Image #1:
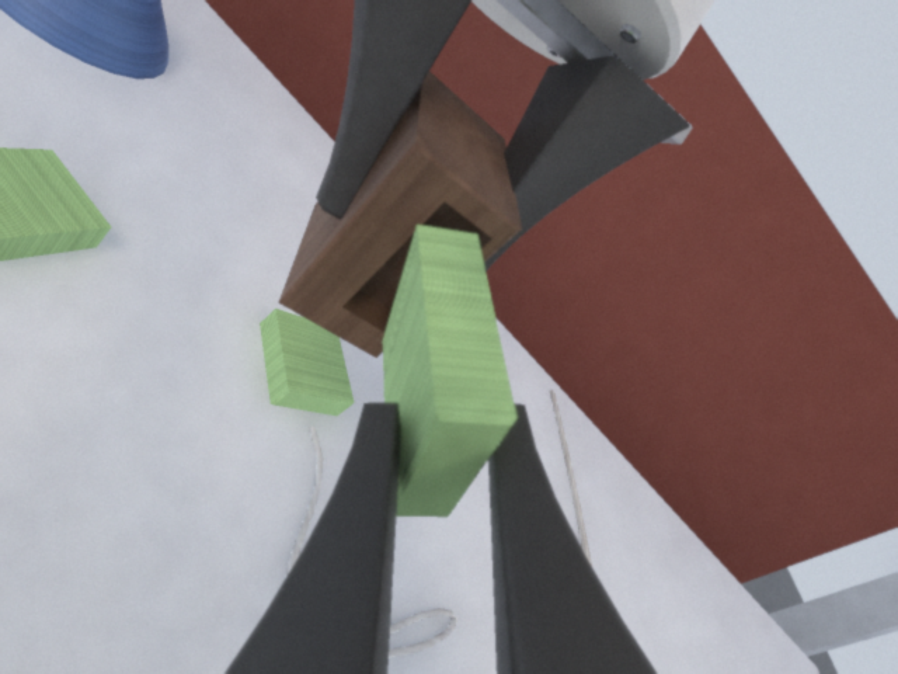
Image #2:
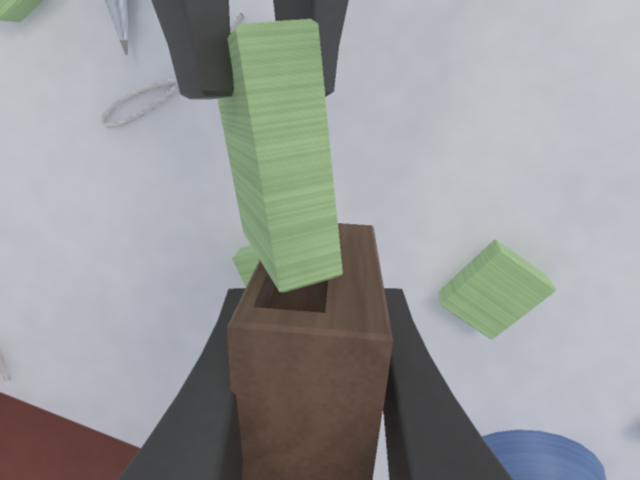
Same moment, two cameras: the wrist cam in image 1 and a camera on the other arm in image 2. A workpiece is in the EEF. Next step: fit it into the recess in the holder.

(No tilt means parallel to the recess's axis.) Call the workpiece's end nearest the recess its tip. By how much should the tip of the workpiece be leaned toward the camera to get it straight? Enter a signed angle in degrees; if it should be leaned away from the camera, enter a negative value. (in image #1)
-6°

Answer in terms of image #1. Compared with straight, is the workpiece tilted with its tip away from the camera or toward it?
It's tilted with its tip toward the camera.

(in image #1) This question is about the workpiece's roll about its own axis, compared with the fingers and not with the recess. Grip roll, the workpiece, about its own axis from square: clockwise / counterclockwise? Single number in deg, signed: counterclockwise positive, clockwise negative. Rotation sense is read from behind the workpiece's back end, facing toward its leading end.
-15

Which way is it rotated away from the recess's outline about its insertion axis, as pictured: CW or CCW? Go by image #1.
CCW

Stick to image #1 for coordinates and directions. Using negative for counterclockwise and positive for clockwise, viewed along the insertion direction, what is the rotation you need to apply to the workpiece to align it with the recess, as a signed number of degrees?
+26°

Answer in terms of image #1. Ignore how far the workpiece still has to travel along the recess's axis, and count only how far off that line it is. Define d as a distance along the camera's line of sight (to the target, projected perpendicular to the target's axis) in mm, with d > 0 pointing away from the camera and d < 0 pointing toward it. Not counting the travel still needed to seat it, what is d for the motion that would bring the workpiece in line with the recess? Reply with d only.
-2.3

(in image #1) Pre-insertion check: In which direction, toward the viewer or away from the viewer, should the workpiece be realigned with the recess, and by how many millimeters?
Toward the viewer, 2.3 mm

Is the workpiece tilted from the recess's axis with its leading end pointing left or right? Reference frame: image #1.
left

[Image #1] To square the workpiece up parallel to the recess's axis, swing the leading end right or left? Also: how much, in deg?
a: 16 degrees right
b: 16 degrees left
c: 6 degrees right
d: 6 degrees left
c
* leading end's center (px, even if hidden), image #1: (425, 290)
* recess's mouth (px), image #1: (413, 274)
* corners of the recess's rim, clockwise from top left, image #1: (444, 201), (492, 238), (387, 334), (341, 307)
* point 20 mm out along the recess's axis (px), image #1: (408, 329)
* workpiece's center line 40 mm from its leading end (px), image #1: (440, 433)
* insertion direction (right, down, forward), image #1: [0.01, -0.67, 0.75]
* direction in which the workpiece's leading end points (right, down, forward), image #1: [-0.09, -0.75, 0.66]
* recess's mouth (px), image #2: (300, 263)
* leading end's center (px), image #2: (285, 252)
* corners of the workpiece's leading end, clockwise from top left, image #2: (247, 235), (286, 225), (337, 277), (283, 292)
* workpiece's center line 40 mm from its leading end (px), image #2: (259, 85)
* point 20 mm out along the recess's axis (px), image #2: (302, 188)
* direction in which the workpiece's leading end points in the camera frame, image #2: [0.11, 0.93, 0.35]
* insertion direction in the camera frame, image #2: [-0.04, 0.92, 0.38]
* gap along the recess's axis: 2.8 mm
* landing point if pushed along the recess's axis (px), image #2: (285, 262)
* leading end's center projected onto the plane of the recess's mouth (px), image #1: (425, 283)
